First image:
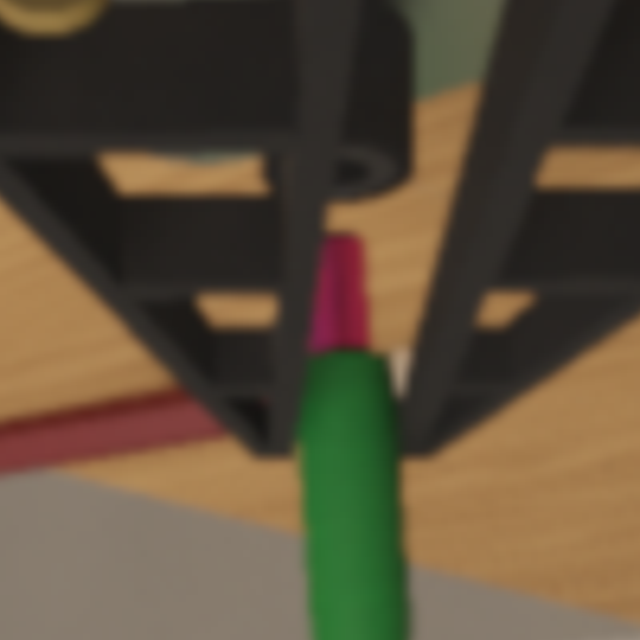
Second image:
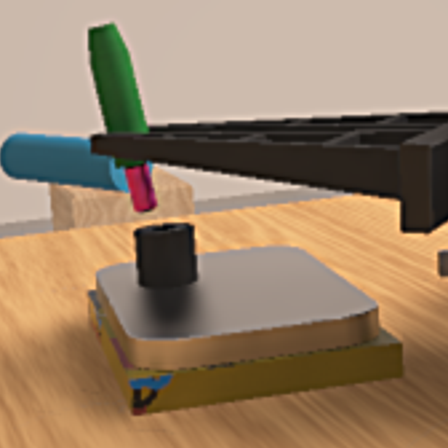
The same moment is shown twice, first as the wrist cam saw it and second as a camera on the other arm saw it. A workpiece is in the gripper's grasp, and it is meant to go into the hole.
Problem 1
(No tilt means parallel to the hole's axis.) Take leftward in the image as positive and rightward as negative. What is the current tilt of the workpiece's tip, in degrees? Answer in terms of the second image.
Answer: -9°
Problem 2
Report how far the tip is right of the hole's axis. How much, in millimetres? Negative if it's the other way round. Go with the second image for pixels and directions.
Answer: -3
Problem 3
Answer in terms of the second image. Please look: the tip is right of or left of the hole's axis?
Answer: left
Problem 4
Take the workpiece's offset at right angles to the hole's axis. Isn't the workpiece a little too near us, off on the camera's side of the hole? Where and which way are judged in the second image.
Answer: No
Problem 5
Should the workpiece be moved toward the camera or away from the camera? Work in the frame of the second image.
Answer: toward the camera
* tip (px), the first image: (333, 235)
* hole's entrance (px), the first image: (337, 172)
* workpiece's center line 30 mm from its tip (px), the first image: (357, 578)
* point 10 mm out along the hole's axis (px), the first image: (339, 285)
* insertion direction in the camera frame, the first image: [0.00, -0.99, 0.12]
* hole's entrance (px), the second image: (163, 228)
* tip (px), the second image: (146, 211)
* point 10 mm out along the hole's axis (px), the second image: (160, 183)
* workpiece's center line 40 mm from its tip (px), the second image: (103, 34)
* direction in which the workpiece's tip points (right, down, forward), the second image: [0.22, 0.97, 0.13]
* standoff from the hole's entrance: 4 mm
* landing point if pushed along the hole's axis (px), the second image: (148, 228)
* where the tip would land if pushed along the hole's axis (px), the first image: (333, 193)
